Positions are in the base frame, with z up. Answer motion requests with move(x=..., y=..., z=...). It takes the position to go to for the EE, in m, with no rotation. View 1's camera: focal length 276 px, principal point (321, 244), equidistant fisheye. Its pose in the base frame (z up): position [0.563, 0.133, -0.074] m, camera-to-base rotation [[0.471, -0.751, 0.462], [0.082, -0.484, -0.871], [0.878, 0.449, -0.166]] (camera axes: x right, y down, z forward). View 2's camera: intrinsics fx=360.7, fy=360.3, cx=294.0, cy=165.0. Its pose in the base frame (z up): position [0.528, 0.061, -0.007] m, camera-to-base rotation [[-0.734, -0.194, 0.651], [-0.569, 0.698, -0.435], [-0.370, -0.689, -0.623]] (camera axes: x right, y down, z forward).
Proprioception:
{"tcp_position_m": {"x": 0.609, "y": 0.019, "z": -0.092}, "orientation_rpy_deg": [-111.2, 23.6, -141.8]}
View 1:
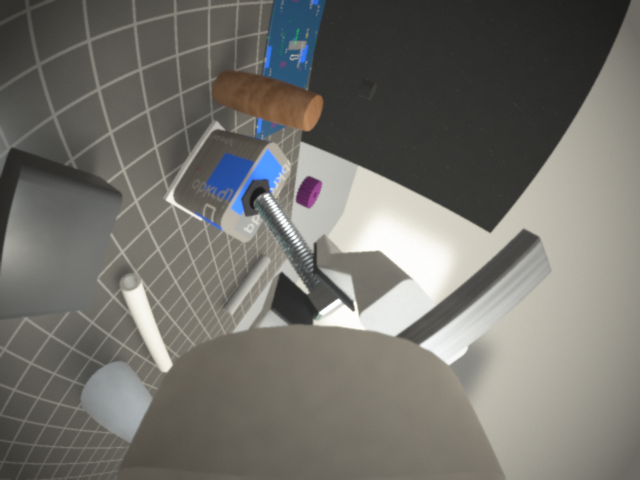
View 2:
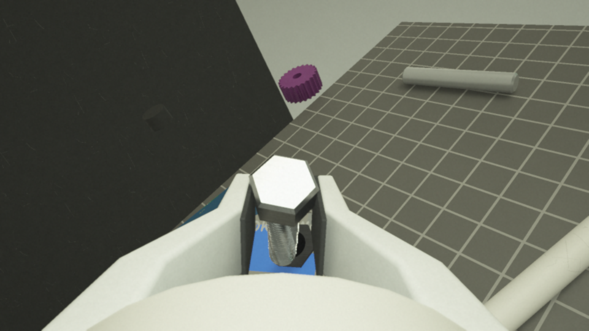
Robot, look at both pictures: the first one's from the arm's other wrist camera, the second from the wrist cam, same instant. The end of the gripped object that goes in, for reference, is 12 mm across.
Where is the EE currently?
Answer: {"x": 0.609, "y": 0.019, "z": -0.092}
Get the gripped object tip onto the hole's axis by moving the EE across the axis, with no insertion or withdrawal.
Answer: move(x=0.613, y=0.012, z=-0.090)
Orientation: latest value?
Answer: [-111.2, 23.6, -141.8]
